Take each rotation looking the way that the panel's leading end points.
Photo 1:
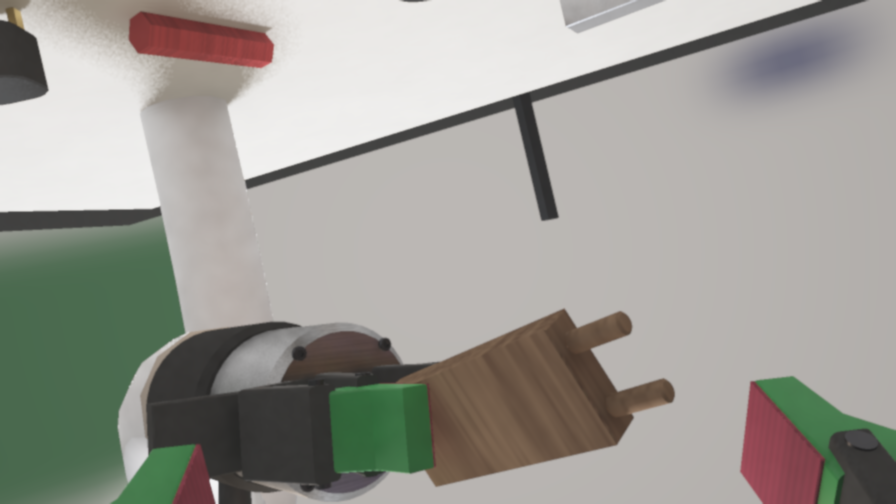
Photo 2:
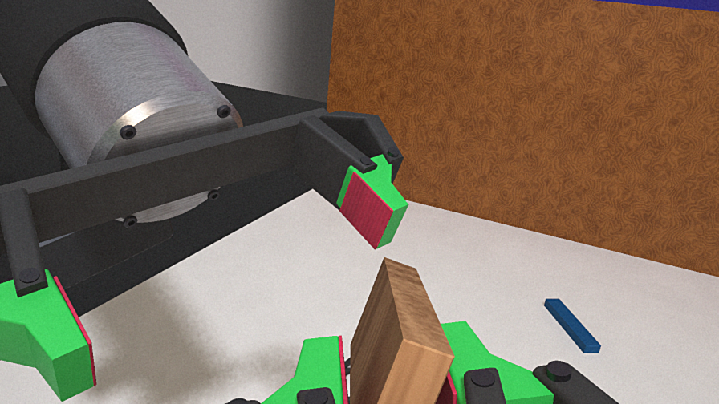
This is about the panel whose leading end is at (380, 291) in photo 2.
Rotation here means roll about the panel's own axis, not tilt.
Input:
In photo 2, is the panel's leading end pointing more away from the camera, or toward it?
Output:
Away
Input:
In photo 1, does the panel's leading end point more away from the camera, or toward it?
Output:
Toward
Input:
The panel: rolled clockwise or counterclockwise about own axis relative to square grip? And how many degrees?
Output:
Clockwise, 26°
